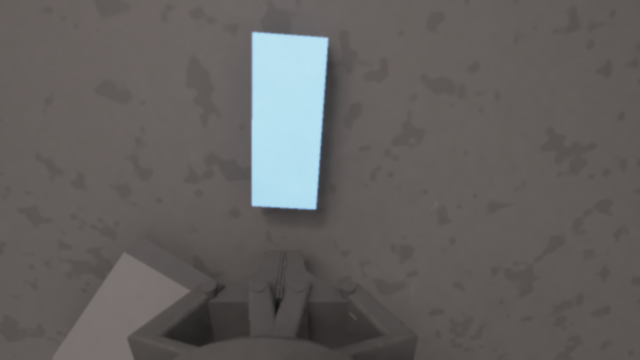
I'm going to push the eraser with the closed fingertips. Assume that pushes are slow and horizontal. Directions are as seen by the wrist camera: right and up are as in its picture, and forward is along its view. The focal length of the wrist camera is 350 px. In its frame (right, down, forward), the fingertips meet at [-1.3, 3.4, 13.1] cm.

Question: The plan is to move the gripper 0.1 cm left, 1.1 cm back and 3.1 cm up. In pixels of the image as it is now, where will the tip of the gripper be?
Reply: [280, 190]

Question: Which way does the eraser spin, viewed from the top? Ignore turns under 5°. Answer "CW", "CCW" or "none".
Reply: none

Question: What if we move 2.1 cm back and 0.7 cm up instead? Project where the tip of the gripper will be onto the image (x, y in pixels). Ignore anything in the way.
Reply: [278, 265]

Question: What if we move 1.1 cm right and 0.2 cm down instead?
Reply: [314, 277]

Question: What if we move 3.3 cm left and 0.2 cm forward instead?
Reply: [200, 270]
